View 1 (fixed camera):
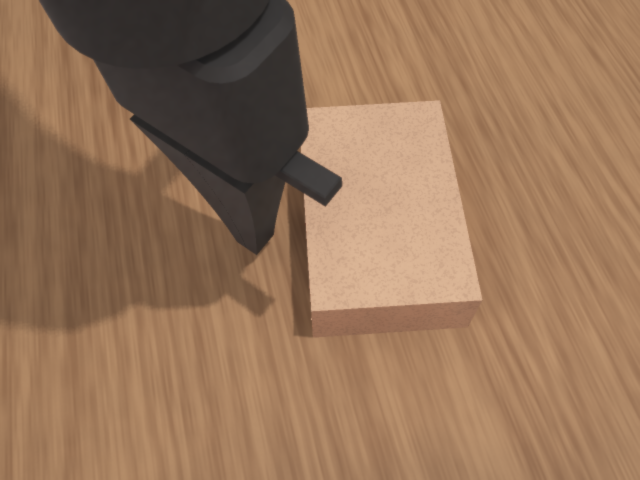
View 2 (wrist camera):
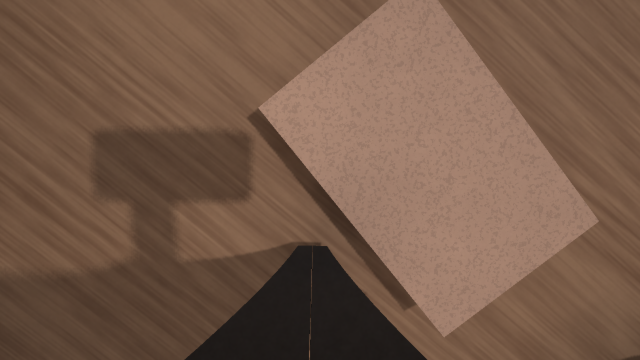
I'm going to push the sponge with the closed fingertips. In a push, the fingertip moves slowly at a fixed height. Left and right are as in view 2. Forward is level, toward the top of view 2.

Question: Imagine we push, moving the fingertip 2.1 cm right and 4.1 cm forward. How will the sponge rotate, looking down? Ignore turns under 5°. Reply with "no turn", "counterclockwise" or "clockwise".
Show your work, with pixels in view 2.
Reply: The push goes from [312, 258] to [366, 156].
In view 2, it goes mostly up.
The center of mass is at [420, 163]. Projected to the push's height, it's at [414, 161].
The push's line passes left of the center of mass.
Pushing up, left of the center of mass, turns it clockwise.
Answer: clockwise

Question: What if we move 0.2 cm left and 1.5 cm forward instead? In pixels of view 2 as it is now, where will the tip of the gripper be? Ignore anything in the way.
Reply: [307, 223]

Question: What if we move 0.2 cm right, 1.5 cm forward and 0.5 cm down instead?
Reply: [316, 218]

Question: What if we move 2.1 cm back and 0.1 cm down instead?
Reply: [312, 307]
